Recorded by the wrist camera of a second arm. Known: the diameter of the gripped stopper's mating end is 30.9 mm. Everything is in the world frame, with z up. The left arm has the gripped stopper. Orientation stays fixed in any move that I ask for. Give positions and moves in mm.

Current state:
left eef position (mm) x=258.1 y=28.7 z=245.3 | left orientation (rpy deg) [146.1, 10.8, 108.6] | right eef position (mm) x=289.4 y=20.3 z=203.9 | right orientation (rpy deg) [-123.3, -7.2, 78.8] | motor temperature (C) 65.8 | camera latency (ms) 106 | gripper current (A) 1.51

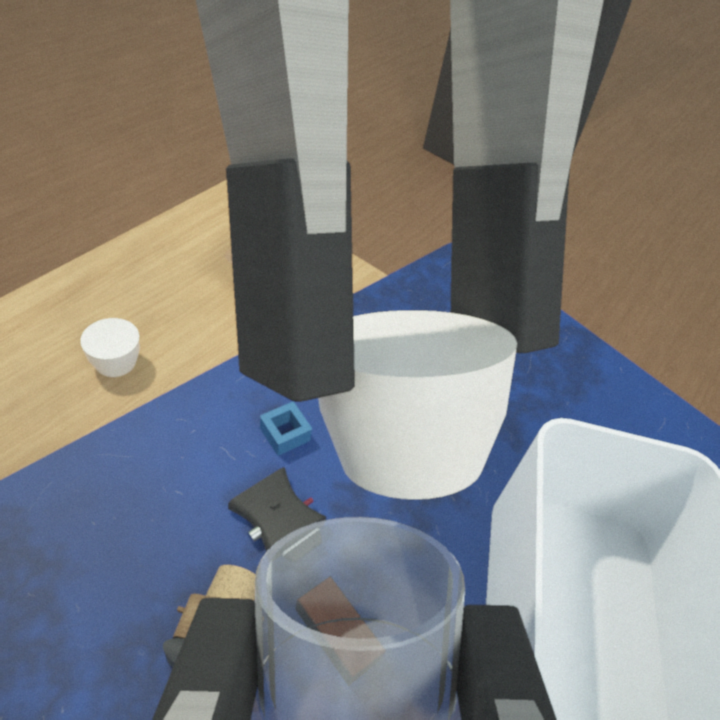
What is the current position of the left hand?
x=258.1 y=28.7 z=245.3
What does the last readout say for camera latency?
106 ms
